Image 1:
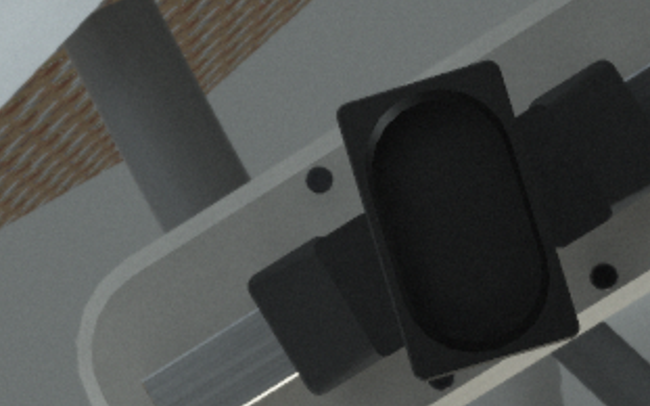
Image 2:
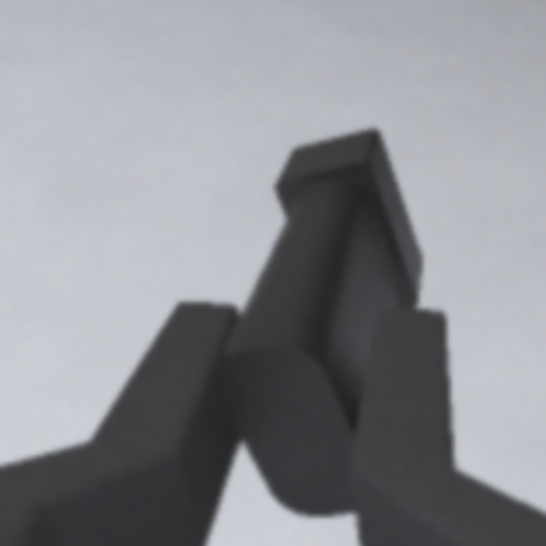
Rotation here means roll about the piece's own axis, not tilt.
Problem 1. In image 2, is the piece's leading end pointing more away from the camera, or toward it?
away
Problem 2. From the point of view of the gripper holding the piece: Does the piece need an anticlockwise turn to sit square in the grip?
no
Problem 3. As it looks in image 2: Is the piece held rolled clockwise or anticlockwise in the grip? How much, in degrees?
anticlockwise, 15°
